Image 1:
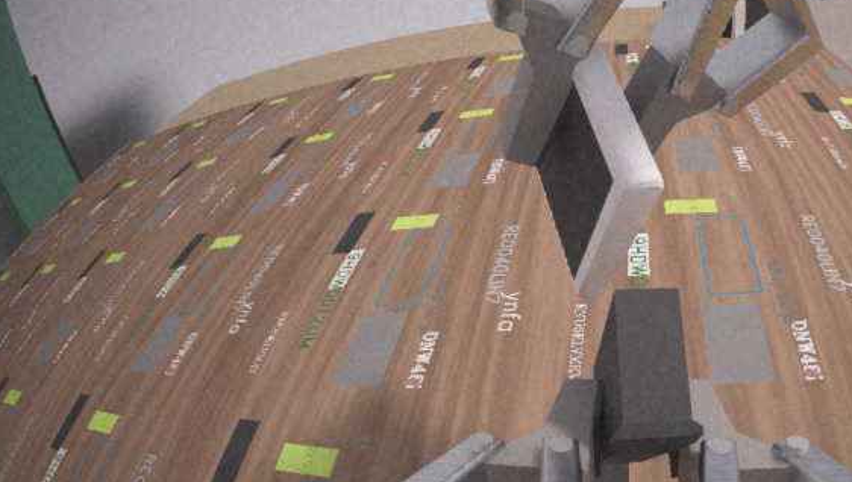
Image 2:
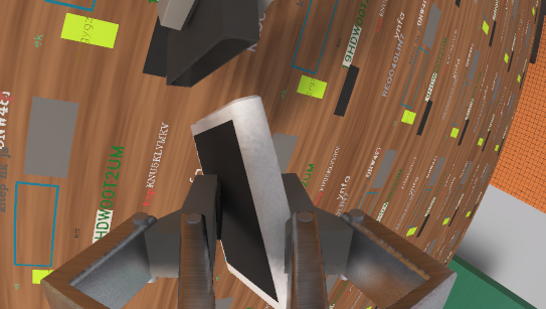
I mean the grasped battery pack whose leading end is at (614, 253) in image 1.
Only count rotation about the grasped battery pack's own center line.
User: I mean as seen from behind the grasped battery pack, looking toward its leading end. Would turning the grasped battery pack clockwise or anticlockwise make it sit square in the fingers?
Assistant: Anticlockwise
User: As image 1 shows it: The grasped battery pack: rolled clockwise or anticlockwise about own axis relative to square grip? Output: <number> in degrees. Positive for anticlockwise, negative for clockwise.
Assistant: 20
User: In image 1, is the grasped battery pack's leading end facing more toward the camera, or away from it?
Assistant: Toward
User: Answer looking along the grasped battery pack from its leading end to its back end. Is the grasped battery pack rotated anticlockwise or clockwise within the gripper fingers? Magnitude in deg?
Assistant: 20 degrees anticlockwise
